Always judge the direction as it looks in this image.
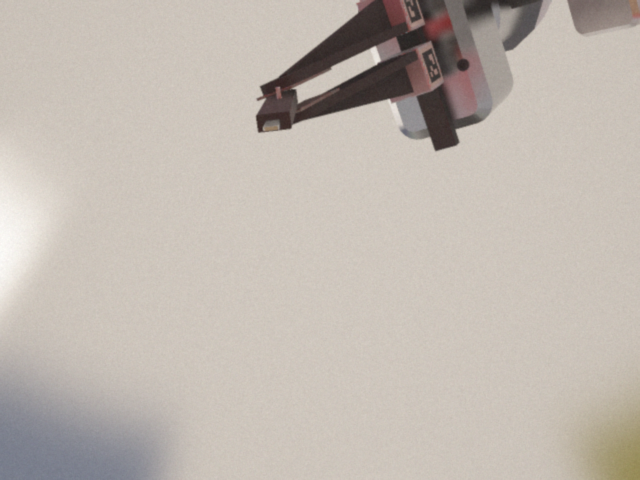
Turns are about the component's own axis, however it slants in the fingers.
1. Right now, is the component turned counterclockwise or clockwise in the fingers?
Clockwise
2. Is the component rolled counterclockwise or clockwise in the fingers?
Clockwise
